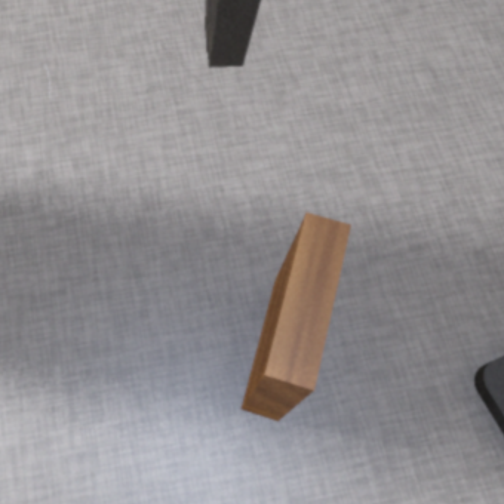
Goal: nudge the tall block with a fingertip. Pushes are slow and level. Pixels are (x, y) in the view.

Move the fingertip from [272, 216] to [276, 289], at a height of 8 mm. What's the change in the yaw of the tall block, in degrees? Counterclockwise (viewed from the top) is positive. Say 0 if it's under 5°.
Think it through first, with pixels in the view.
In the view, it goes mostly down.
The center of mass is at [291, 325]. Projected to the push's height, it's at [279, 343].
The push's line passes through the center of mass.
Pushing down, through the center of mass, slides it with almost no turn.
Answer: 0
